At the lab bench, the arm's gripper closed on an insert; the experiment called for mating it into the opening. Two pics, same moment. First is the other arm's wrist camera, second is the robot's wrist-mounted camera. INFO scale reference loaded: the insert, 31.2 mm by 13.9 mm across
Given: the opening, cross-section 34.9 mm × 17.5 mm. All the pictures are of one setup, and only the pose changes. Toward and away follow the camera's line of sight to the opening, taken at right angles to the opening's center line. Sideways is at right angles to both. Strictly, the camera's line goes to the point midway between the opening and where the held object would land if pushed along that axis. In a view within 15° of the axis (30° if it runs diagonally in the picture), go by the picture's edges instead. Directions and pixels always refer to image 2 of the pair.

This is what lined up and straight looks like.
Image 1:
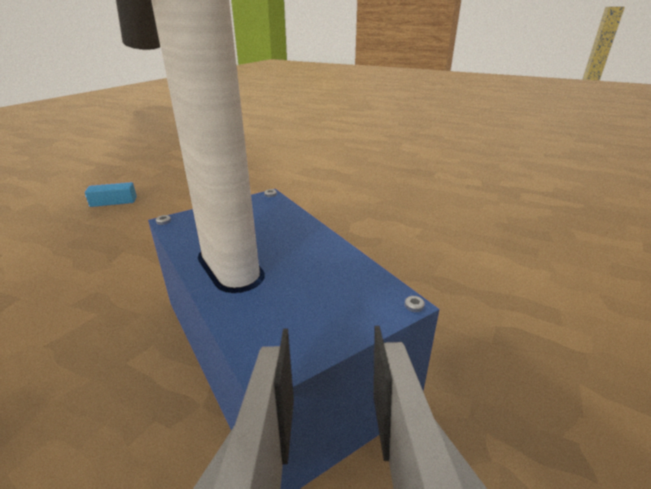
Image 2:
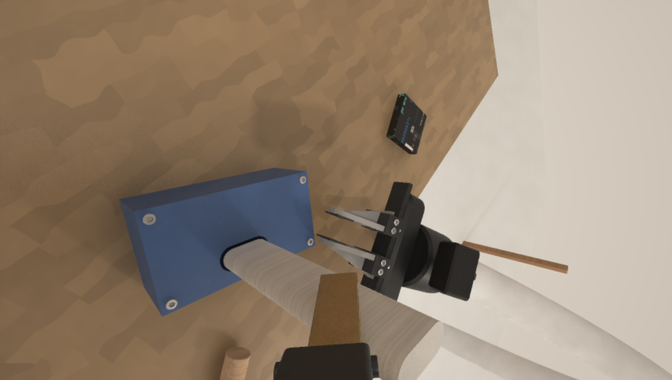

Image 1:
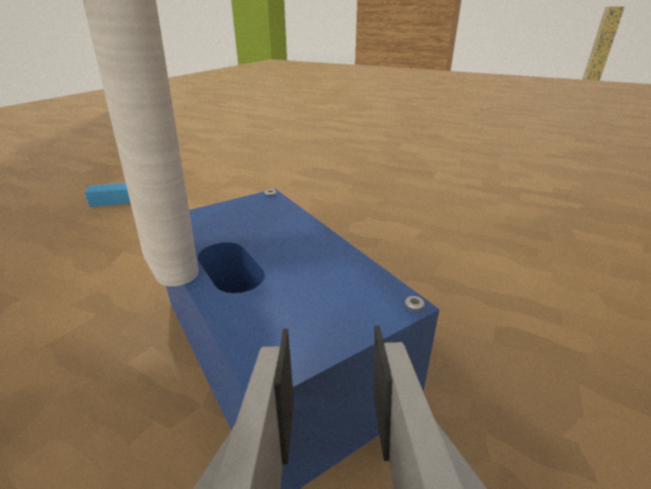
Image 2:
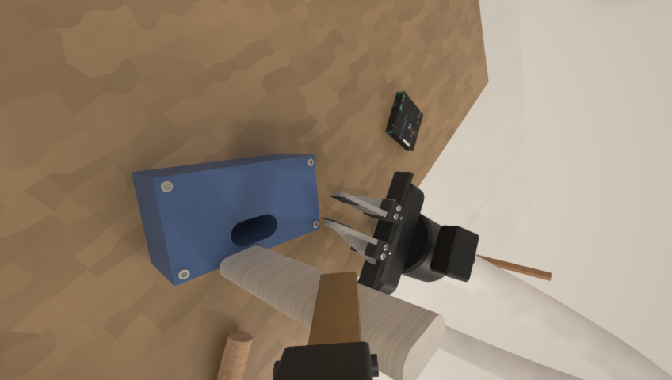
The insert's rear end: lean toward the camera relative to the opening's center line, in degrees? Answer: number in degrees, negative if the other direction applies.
1
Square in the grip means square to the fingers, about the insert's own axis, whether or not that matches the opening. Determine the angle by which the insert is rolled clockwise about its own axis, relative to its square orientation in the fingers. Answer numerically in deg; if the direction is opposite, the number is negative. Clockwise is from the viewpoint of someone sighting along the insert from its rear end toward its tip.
0
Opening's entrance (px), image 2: (255, 229)
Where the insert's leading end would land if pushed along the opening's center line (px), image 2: (241, 260)
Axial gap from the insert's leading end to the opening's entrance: 0.8 mm
